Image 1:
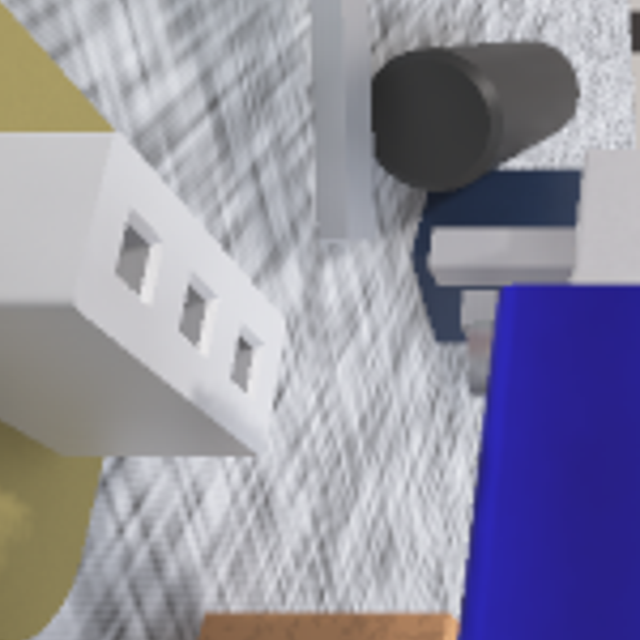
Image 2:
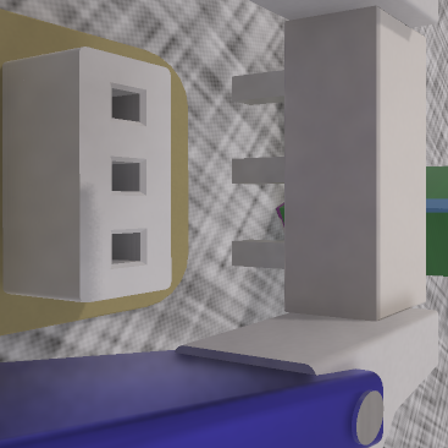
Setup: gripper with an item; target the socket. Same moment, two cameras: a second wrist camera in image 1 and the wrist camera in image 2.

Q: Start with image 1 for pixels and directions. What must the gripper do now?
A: It's lined up and straight, so guide it straight in.
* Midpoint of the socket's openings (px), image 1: [199, 315]
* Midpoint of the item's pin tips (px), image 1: [465, 314]
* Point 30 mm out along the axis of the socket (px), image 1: [519, 315]
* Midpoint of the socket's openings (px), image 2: [129, 176]
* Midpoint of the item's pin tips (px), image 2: [241, 171]
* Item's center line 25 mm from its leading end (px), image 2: [387, 167]
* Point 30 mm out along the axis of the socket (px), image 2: [267, 171]
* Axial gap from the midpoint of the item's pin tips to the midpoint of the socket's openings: 25.0 mm
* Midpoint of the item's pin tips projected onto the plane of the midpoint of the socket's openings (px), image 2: [129, 175]
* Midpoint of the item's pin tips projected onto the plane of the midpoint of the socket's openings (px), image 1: [198, 314]

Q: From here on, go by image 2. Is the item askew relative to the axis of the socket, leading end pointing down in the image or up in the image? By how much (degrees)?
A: 0°
